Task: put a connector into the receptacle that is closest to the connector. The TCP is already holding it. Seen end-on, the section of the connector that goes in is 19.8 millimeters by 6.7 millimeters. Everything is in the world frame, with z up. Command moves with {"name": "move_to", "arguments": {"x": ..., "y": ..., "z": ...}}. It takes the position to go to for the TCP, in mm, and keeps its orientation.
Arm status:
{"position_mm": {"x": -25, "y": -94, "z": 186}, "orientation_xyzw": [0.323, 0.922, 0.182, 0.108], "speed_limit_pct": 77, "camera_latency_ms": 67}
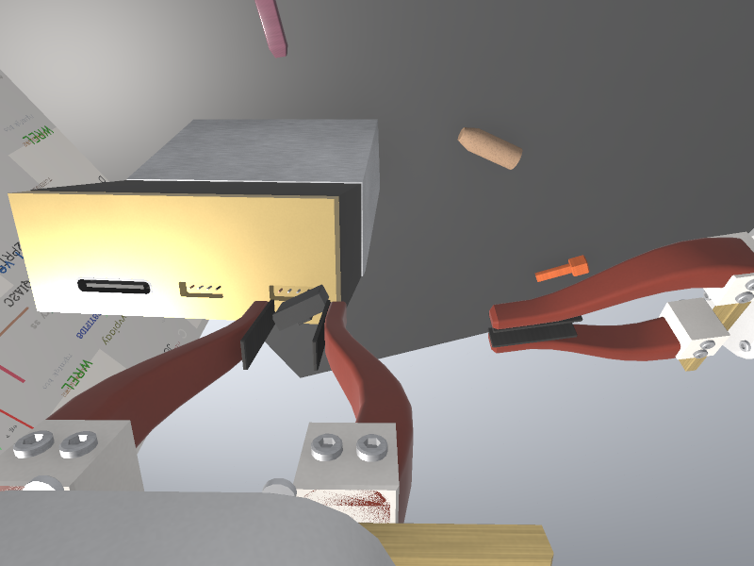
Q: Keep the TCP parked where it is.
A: {"name": "move_to", "arguments": {"x": -25, "y": -94, "z": 186}}
